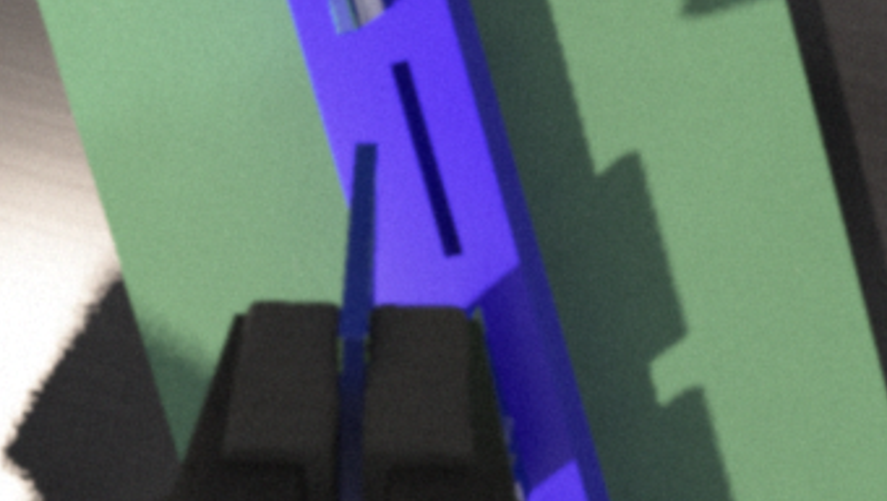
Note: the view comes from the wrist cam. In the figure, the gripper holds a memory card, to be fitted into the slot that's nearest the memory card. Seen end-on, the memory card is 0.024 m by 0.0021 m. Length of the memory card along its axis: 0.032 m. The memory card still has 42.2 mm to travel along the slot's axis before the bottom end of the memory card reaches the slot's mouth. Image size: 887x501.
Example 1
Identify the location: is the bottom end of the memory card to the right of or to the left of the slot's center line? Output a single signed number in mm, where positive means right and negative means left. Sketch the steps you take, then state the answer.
Leading end at (365, 254), slot at (426, 159)
Gap along the axis ≈ 42.2 mm
Pushed straight in, it lands at (439, 155)
Its miss has a component of 12.4 px right
Scale that way ≈ 8.35 px/mm
Offset = 12.4 / 8.35 = 1.5 mm
Final answer: 1.5

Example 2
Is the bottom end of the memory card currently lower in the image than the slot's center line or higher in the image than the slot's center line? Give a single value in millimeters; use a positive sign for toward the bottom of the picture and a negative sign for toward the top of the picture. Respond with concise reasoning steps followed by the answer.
Leading end at (365, 254), slot at (426, 159)
Gap along the axis ≈ 42.2 mm
Pushed straight in, it lands at (439, 155)
Its miss has a component of 4.9 px toward the top of the picture
Scale that way ≈ 8.26 px/mm
Offset = 4.9 / 8.26 = 0.6 mm
Final answer: -0.6

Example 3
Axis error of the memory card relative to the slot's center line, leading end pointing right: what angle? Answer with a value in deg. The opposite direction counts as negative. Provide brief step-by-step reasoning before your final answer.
Leading end at (365, 254)
30 mm back along its center line: (352, 452)
If it were straight, that would be at (284, 363)
The difference has a component of 63.8 px right
At about 12.62 px/mm, that's 63.8 / 12.62 = 5.1 mm
Its back end leans asin(5.1 / 30) = 10° that way, so its leading end points left
Final answer: -10

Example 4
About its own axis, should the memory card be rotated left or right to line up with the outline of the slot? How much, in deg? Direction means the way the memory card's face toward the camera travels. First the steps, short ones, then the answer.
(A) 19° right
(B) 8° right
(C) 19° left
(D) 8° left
Across its leading end, its midline runs from (353, 254) to (376, 255)
Matched to the slot, that would run from (354, 257) to (375, 252)
So it's rolled about 19° right
Final answer: C

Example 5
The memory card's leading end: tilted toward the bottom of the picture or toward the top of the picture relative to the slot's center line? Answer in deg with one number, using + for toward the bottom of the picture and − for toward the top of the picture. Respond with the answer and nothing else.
-14

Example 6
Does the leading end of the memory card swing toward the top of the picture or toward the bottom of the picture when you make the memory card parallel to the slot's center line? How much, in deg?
Down, 14°
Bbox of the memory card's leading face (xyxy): [353, 140, 377, 362]
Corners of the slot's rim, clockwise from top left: (389, 64), (408, 59), (464, 254), (444, 258)
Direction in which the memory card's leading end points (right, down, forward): [0.02, -0.41, 0.91]
